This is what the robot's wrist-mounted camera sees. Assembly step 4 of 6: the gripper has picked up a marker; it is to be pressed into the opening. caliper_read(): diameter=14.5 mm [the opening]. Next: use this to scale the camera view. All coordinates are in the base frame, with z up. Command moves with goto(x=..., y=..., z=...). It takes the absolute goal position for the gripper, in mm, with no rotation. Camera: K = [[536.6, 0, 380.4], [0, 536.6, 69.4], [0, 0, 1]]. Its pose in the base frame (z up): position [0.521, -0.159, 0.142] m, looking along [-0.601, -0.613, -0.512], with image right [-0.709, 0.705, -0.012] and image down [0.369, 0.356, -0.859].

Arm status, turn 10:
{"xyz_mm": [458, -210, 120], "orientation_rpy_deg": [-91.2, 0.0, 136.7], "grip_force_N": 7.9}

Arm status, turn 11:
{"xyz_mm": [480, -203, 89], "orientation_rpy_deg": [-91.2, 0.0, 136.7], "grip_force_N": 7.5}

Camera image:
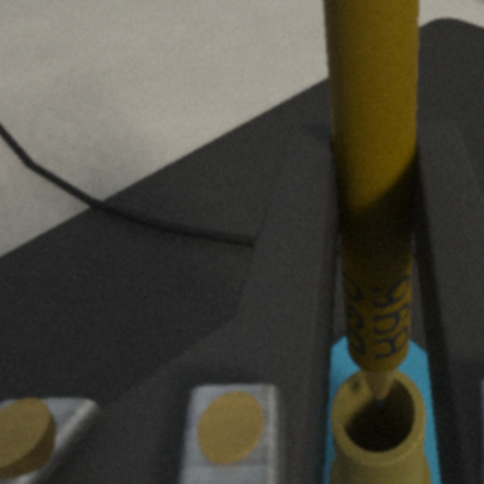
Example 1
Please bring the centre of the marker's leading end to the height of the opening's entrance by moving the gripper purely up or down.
goto(x=480, y=-203, z=89)

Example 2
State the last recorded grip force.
7.5 N
